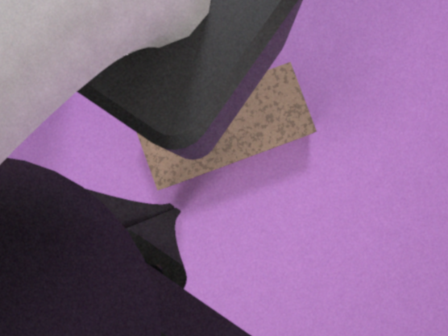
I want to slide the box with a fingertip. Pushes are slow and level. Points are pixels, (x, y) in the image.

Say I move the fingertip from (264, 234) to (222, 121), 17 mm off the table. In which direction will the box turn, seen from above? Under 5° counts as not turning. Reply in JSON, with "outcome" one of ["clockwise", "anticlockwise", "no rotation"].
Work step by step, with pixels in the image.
In the image, it goes mostly up.
The center of mass is at (225, 127).
The push's line passes through the center of mass.
Pushing up, through the center of mass, slides it with almost no turn.
Answer: {"outcome": "no rotation"}
